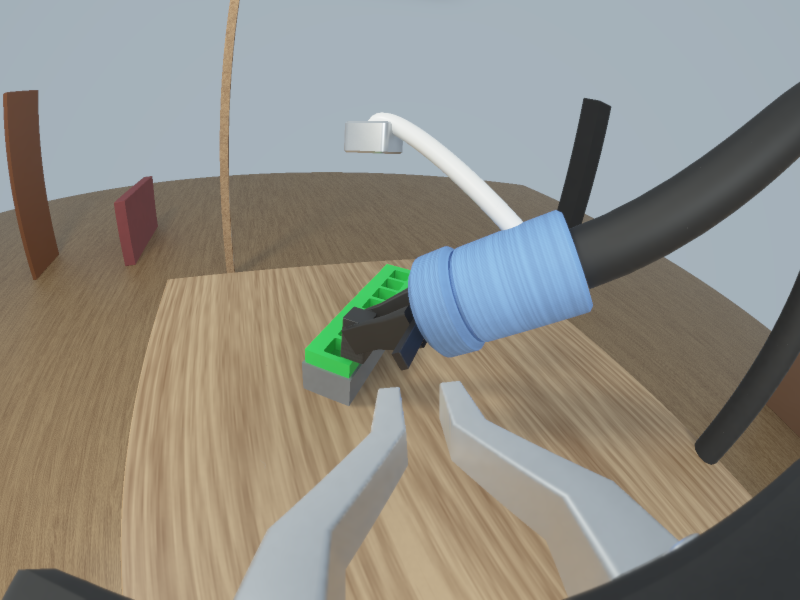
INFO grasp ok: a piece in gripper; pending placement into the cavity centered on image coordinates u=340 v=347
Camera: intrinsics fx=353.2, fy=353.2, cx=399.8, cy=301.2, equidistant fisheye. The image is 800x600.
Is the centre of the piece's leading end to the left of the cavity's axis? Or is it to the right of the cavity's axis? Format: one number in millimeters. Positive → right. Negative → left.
+14.1
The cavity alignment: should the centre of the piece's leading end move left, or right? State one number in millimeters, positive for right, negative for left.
-14.1
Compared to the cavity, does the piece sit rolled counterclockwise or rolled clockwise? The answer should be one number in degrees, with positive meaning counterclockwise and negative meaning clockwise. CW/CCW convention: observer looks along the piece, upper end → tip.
0
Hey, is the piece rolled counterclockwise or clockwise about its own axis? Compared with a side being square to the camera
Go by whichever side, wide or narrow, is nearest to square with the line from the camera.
Clockwise
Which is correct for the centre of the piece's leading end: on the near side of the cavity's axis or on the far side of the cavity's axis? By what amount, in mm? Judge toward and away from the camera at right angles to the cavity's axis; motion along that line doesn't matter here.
8.6 mm to the near side
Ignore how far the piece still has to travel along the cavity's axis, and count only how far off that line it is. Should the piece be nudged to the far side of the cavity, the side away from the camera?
Yes
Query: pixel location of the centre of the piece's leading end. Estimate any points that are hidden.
(356, 353)
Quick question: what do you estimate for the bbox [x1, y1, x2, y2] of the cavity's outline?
[322, 337, 357, 359]
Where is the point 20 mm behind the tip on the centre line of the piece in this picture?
(358, 334)
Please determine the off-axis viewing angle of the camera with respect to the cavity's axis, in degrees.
51
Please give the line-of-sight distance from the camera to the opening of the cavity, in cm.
30.7 cm
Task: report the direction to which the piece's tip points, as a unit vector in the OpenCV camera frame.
[-0.14, 0.87, 0.47]
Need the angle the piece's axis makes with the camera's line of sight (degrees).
52
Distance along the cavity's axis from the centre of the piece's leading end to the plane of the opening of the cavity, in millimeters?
1.6 mm
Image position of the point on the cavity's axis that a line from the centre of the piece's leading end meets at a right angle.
(340, 346)
